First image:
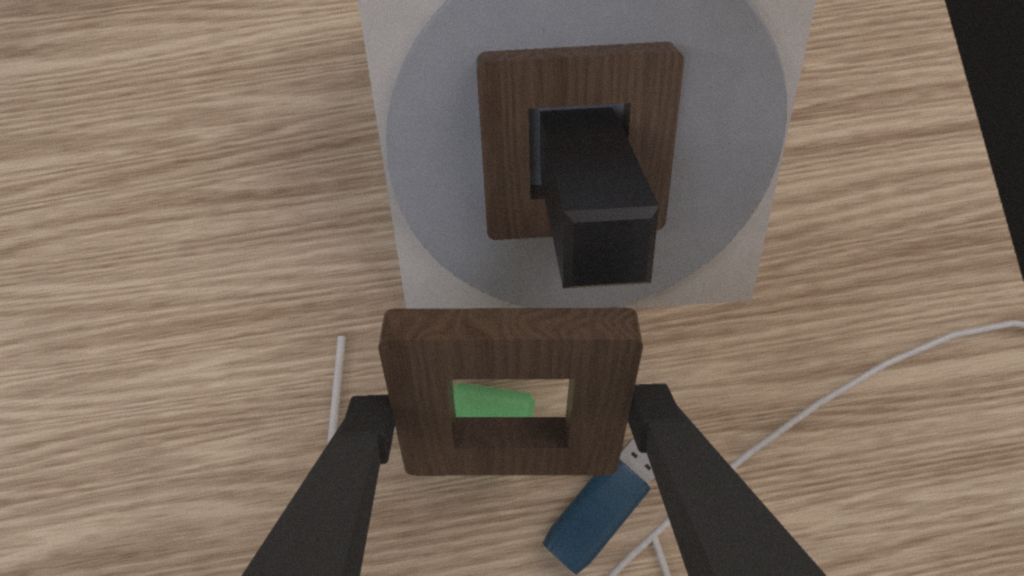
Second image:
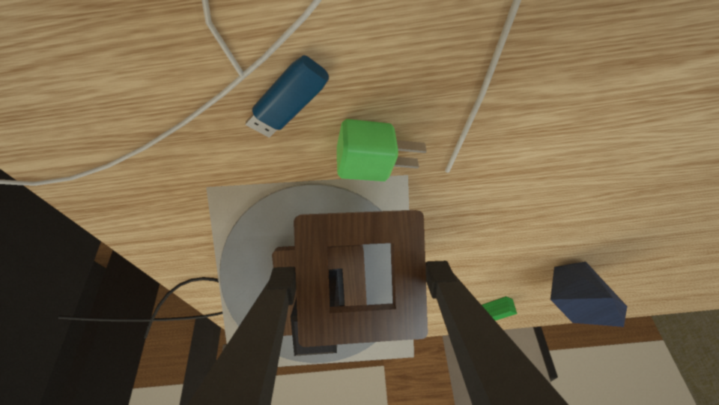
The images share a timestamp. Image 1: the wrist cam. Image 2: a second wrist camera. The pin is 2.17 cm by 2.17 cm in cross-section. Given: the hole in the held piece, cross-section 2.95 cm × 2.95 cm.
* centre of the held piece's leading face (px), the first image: [510, 384]
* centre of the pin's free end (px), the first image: [610, 253]
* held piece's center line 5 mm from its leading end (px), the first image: [510, 400]
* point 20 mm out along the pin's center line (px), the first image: [627, 305]
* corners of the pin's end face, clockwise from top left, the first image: [573, 222], [651, 218], [645, 281], [572, 286]
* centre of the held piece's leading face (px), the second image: [360, 273]
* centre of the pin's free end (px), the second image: [313, 337]
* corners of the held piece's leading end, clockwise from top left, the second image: [295, 214], [418, 209], [422, 330], [300, 339]
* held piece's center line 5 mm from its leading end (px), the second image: [361, 275]
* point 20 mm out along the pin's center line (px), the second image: [309, 361]
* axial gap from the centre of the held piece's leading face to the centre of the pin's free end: 0.0062 m
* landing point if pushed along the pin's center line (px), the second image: [359, 268]
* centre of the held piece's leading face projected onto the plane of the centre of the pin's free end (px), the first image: [509, 367]
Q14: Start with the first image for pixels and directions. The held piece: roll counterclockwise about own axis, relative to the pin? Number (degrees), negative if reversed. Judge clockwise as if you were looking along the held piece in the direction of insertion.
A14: -2
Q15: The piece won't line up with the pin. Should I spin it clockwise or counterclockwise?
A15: Spin it 2° counterclockwise.
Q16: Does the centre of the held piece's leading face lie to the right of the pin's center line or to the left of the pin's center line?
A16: left
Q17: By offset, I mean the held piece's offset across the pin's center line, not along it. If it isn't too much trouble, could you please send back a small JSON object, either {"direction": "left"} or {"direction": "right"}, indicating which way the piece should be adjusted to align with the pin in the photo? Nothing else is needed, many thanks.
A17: {"direction": "right"}
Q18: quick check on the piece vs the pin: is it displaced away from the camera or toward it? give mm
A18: away from the camera, 30.1 mm
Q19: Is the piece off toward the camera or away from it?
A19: away
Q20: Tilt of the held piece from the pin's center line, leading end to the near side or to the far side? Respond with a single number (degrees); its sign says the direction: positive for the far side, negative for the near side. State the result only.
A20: -9
